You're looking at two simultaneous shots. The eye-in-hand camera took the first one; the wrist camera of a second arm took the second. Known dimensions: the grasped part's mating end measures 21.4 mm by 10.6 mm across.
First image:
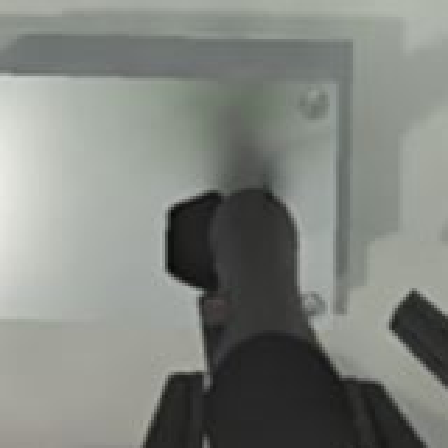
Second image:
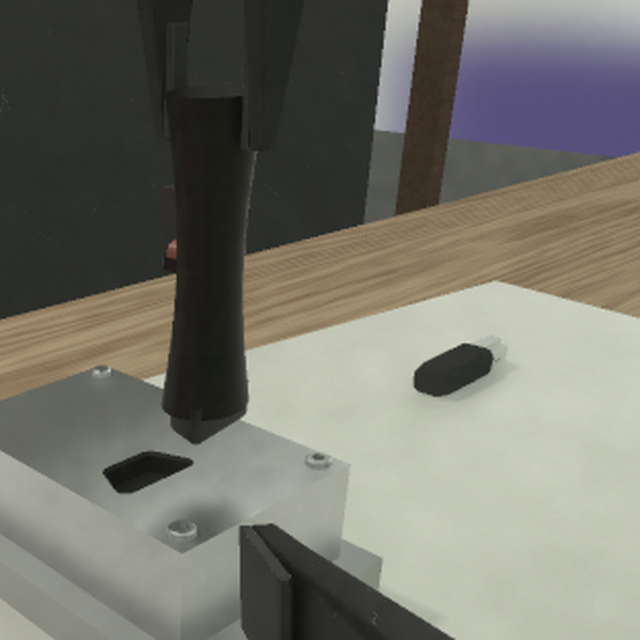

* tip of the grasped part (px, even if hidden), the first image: (252, 232)
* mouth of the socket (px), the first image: (194, 242)
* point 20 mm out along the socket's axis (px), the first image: (191, 274)
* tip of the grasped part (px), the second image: (204, 423)
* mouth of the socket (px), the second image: (143, 469)
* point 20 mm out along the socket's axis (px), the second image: (143, 394)
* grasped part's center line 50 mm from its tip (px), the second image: (212, 206)
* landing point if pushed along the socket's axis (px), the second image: (202, 477)
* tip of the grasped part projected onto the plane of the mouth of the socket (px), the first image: (250, 212)

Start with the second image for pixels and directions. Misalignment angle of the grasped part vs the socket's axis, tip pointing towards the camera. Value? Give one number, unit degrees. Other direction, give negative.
0

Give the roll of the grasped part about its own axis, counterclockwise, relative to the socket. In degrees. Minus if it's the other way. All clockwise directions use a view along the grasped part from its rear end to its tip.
9

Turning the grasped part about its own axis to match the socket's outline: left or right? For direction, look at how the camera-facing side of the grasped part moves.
left

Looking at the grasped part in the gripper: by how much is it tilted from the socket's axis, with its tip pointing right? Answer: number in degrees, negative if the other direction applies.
0

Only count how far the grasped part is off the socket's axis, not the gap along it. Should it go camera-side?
No.

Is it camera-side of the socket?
Yes.
